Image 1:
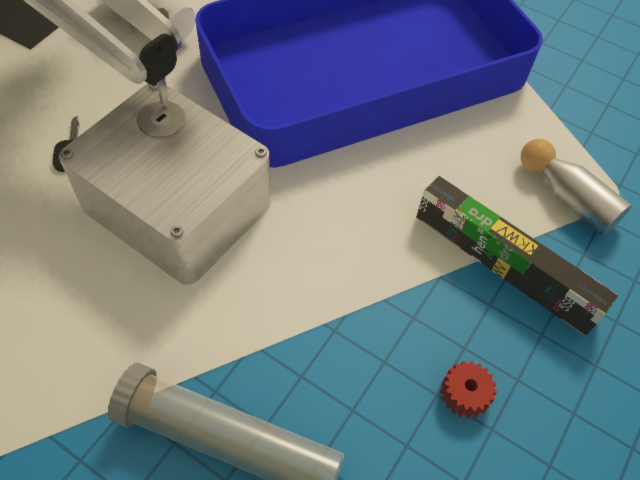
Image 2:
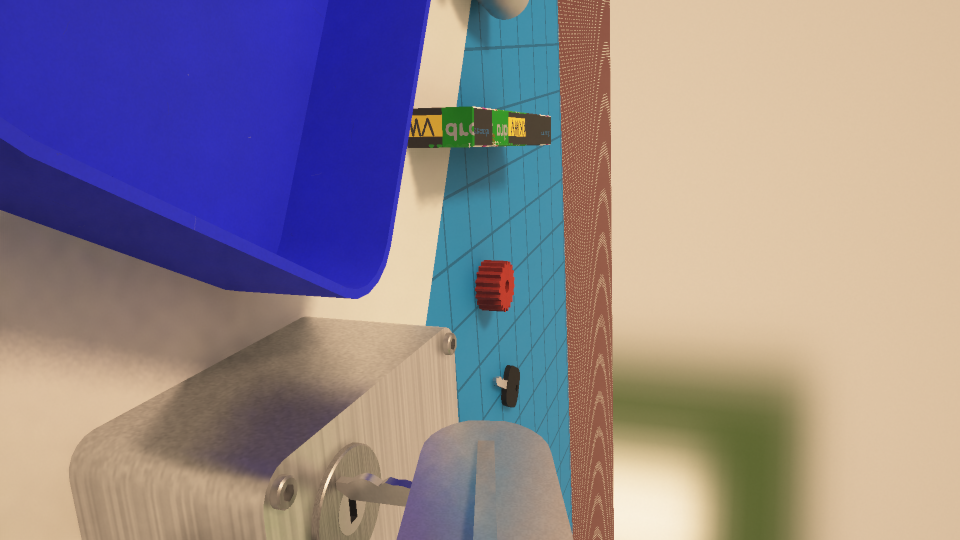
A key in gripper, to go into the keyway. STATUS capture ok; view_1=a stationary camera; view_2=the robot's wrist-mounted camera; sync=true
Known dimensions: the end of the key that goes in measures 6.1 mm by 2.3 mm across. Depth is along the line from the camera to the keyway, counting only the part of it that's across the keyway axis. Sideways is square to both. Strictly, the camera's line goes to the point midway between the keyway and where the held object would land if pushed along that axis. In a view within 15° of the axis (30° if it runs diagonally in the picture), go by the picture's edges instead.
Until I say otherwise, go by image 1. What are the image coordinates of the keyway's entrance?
[161, 117]

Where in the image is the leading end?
[166, 105]

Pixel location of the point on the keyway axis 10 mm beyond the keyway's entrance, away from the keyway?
[158, 105]

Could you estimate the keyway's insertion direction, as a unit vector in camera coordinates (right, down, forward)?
[-0.04, 0.54, 0.84]

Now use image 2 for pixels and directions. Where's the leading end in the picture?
[339, 482]

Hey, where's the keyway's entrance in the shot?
[352, 507]

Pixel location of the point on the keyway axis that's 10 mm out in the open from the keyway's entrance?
[392, 514]

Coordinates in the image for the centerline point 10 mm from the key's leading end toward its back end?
[379, 487]

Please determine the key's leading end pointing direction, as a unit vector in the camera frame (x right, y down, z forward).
[-0.92, 0.02, 0.39]

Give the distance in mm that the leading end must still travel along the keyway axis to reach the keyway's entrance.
0.2 mm

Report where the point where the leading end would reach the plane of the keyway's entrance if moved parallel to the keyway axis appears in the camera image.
[338, 482]

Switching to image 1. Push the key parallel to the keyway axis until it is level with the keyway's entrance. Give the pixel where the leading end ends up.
[166, 105]

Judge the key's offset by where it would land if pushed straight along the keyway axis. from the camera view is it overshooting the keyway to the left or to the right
to the right

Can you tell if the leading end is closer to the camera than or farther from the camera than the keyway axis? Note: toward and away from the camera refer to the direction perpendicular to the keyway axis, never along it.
farther

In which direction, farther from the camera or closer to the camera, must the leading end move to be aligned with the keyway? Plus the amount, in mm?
9.1 mm closer

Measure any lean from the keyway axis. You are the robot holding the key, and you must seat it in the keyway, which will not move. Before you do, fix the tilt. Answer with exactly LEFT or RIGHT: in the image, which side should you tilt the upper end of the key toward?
LEFT

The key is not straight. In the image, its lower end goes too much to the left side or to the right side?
left

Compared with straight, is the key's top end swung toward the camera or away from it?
The top end is swung away from the camera.

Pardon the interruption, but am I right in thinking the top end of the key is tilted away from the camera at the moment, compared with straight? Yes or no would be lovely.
Yes

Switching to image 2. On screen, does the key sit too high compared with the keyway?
Yes

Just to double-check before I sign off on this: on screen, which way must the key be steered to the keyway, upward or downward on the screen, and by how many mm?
Downward, 4.5 mm
